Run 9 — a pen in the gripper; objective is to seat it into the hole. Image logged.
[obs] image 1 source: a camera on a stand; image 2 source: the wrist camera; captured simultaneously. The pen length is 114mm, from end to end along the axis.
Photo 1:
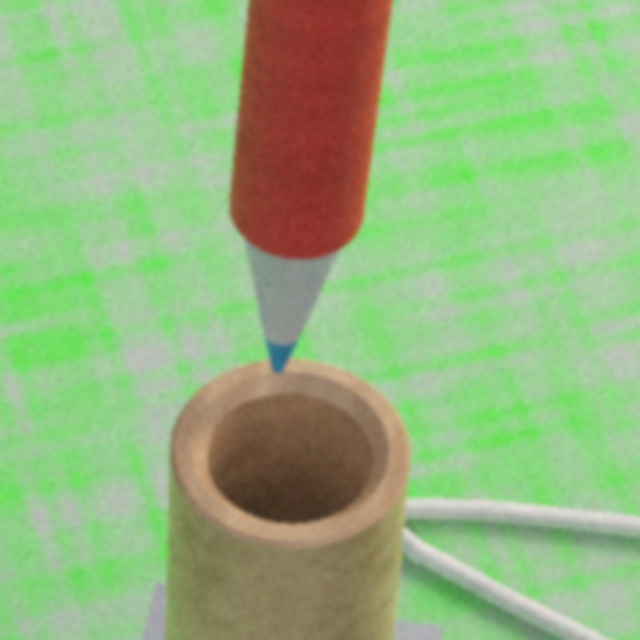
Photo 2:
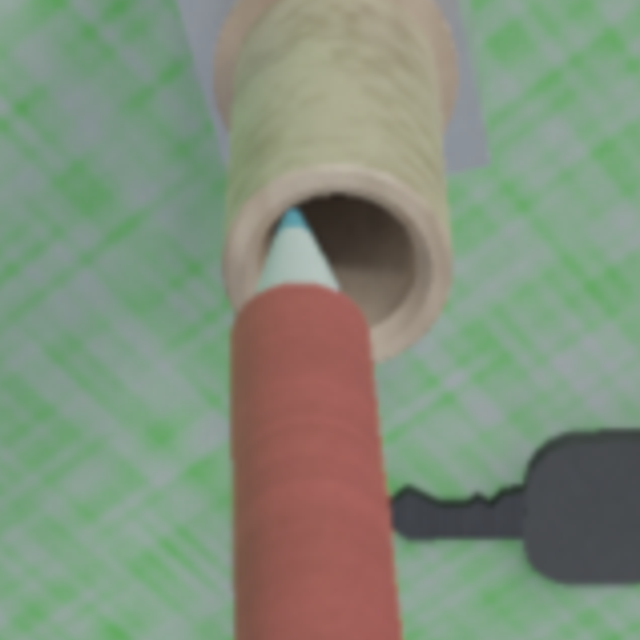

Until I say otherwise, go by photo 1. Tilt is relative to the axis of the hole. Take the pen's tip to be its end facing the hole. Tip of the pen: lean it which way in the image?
Right
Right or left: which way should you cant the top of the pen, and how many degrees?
Left, 2 degrees
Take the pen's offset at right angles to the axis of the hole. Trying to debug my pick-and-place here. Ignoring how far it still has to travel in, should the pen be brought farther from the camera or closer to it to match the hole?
Closer
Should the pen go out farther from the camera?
No
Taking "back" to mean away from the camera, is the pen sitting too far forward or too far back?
too far back
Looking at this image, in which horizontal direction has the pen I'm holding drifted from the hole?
To the left.
